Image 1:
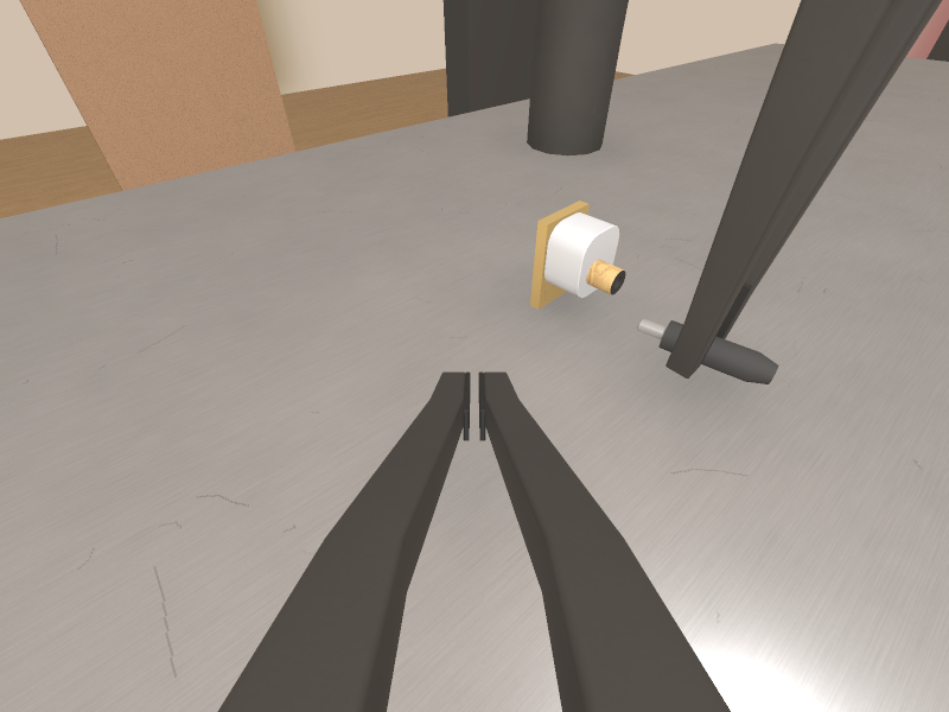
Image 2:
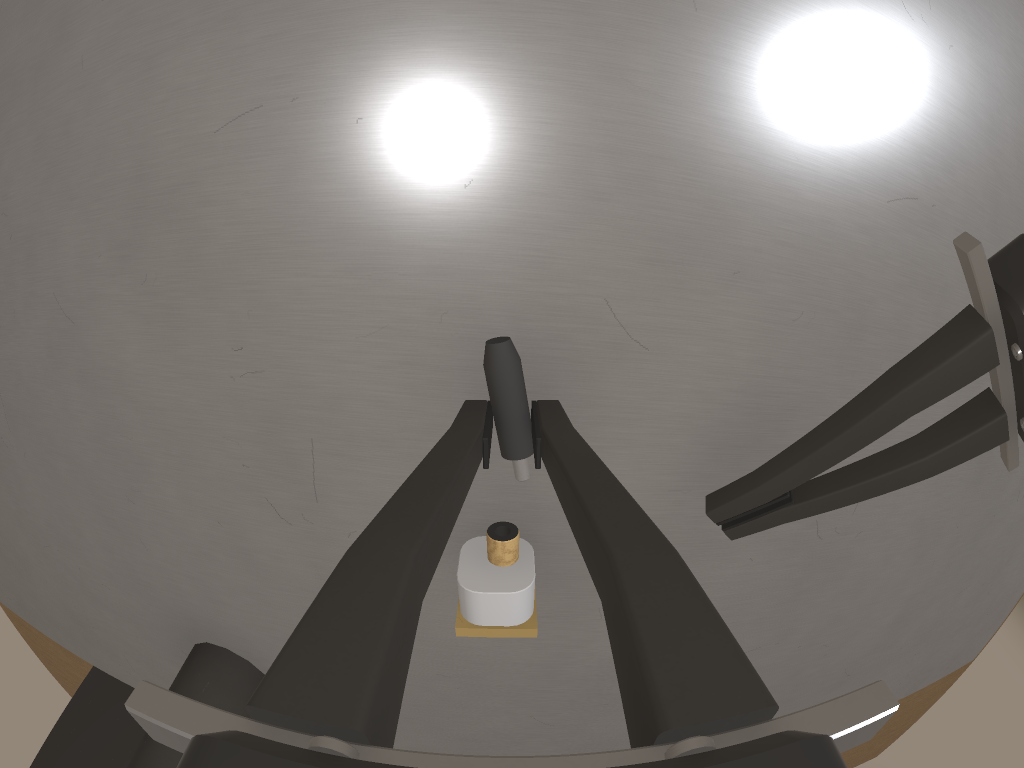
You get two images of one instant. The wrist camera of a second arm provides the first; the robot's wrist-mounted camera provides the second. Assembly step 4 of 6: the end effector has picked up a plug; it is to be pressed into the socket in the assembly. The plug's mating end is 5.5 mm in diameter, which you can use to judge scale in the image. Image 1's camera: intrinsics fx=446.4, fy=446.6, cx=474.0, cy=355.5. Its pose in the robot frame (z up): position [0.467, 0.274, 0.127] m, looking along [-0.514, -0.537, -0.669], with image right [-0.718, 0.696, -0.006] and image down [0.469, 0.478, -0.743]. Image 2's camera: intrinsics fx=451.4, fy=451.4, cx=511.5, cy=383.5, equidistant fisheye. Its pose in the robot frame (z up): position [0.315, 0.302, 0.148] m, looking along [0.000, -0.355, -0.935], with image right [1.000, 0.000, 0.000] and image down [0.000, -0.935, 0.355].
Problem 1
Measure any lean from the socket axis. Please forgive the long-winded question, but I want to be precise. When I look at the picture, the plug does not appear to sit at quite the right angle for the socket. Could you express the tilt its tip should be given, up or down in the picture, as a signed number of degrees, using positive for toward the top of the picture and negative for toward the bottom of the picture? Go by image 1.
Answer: +5°

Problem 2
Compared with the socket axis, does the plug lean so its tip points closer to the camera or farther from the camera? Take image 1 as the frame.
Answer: Closer

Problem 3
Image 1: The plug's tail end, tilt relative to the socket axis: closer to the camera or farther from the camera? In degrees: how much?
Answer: Farther, 8°

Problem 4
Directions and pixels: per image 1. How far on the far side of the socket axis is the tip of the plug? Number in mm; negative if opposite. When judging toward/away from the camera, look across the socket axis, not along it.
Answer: -0.6

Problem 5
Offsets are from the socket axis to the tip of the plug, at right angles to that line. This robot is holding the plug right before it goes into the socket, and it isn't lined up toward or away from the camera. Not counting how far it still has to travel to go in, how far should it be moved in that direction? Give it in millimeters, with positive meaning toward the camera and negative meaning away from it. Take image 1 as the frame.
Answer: -0.6 mm

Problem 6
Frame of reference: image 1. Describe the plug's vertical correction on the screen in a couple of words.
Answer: Move it up

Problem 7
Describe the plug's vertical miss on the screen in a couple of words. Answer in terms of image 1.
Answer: Too far down

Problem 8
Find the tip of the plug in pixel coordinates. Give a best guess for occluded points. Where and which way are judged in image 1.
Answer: (638, 323)

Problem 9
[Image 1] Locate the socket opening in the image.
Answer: (618, 282)

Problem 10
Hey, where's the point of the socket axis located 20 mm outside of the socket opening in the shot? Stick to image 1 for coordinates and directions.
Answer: (661, 302)

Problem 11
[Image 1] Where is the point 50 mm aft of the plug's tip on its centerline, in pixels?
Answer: (773, 374)

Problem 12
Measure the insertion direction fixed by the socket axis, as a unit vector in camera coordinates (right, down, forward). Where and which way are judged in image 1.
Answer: [-0.70, -0.48, 0.54]

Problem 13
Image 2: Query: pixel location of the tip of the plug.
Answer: (523, 478)

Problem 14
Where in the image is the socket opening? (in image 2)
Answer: (502, 531)

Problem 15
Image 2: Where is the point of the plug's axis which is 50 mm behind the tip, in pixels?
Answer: (497, 340)

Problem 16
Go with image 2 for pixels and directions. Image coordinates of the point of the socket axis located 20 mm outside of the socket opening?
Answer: (502, 484)

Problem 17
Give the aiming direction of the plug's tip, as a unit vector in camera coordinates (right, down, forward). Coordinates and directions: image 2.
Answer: [0.16, 0.92, 0.34]

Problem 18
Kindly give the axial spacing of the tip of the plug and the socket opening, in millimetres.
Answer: 16.5 mm

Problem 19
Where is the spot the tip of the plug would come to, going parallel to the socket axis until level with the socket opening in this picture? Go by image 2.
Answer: (522, 515)

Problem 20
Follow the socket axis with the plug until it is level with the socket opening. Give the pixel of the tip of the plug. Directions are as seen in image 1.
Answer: (604, 306)

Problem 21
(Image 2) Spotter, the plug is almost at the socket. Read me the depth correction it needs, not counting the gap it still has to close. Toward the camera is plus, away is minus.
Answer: +8.9 mm
